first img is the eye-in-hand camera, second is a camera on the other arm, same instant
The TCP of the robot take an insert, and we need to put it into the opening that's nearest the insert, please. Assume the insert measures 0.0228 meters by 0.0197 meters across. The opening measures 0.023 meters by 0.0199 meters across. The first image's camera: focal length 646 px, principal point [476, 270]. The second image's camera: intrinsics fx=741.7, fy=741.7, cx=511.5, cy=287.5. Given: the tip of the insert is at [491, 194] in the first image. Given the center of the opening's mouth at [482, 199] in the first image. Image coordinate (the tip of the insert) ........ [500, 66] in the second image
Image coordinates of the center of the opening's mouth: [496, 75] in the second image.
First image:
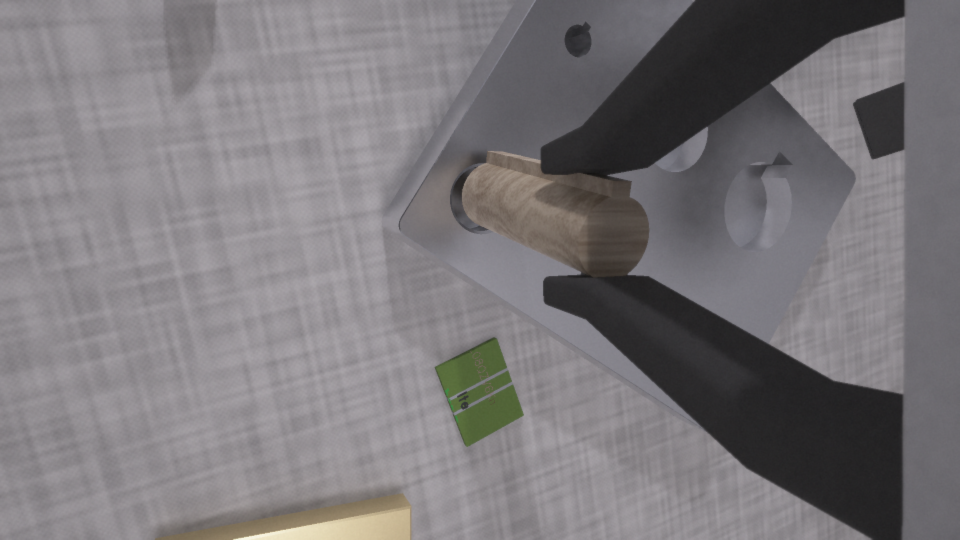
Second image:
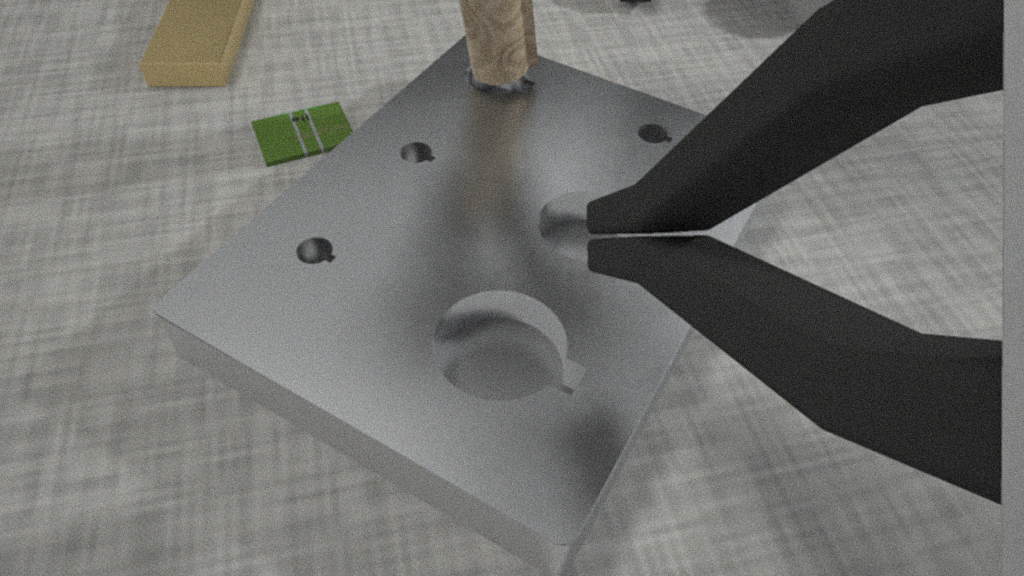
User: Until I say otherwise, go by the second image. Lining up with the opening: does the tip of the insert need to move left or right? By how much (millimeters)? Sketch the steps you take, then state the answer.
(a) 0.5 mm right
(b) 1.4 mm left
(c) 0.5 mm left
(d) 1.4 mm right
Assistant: Tip at [500, 66], opening at [496, 75]
Gap along the axis ≈ 4.2 mm
Pushed straight in, it lands at [500, 76]
Its miss has a component of 4.1 px right
Scale that way ≈ 2.88 px/mm
Offset = 4.1 / 2.88 = 1.4 mm
Final answer: b
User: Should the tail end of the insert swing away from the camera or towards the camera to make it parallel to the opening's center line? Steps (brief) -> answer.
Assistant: If it were straight, the insert would be seen about 56° from end-on
It's seen about 52° from end-on
Its tail end leans 56 - 52 = 4° towards the camera, so its tip points away from the camera
Final answer: Away
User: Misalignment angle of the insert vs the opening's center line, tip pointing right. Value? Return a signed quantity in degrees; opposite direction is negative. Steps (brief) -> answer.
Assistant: Tip at [500, 66]
20 mm back along its center line: [492, 15]
If it were straight, that would be at [501, 12]
The difference has a component of 8.7 px left
At about 3.11 px/mm, that's 8.7 / 3.11 = 2.8 mm
Its tail end leans asin(2.8 / 20) = 8° that way, so its tip points right
Final answer: 8
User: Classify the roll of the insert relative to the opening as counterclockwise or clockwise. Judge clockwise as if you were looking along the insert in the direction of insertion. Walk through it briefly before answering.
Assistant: Across its tip, its midline runs from [467, 70] to [533, 62]
Matched to the opening, that would run from [472, 58] to [529, 74]
So it's rolled about 33° counterclockwise
Final answer: Counterclockwise
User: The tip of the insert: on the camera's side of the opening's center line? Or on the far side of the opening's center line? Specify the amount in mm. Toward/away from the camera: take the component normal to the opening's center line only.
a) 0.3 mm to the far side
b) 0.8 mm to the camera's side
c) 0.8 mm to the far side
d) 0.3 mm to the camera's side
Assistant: b
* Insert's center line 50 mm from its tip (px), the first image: [590, 230]
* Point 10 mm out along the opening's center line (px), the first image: [496, 199]
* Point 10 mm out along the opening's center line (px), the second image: [496, 49]
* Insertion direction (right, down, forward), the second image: [-0.03, 0.64, 0.77]
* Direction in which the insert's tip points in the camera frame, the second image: [0.11, 0.58, 0.81]
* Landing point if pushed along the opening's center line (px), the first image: [485, 194]
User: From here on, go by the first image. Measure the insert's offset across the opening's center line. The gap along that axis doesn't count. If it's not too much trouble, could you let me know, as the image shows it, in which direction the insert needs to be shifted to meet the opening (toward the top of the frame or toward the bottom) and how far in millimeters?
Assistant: Toward the bottom of the frame, 1.4 mm
